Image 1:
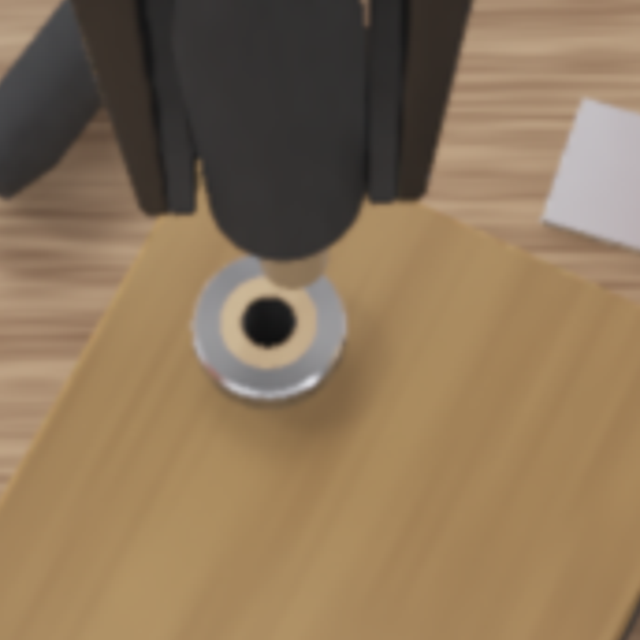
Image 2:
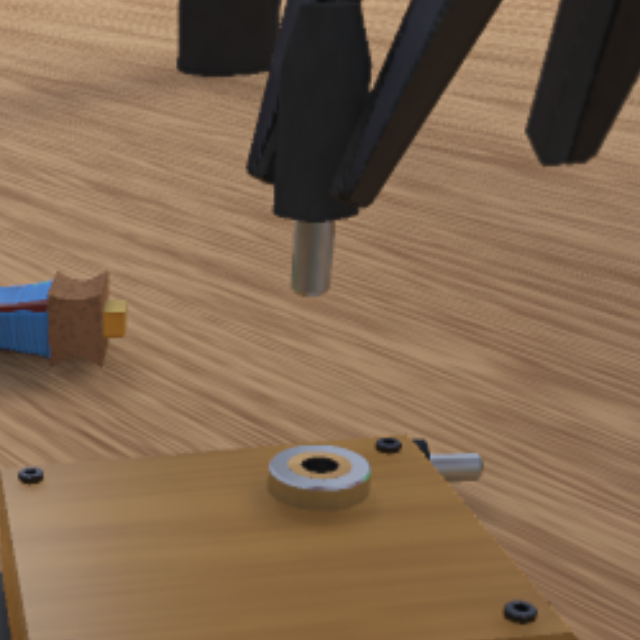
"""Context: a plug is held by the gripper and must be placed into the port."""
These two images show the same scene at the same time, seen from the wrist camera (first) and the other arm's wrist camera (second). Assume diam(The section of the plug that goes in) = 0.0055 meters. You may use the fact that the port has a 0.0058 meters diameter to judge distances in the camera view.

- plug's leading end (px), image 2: [310, 293]
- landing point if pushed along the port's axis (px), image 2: [295, 486]
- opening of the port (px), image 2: [320, 465]
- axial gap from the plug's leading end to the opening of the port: 30 mm
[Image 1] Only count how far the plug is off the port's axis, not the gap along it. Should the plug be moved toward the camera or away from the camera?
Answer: away from the camera
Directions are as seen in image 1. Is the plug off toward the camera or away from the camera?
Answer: toward the camera
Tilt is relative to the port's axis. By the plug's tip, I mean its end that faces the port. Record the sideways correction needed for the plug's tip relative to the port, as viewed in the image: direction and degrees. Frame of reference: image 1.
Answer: Left, 2°
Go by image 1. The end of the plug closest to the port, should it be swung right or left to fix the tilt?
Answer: It should be swung left.
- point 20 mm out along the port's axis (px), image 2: [330, 342]
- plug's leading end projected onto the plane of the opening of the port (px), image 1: [297, 395]
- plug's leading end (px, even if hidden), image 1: [294, 262]
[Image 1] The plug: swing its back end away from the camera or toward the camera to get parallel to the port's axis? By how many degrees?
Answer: 2 deg toward
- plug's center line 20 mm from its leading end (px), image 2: [320, 141]
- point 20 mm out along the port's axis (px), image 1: [262, 229]
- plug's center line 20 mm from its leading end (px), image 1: [277, 113]
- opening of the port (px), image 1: [268, 322]
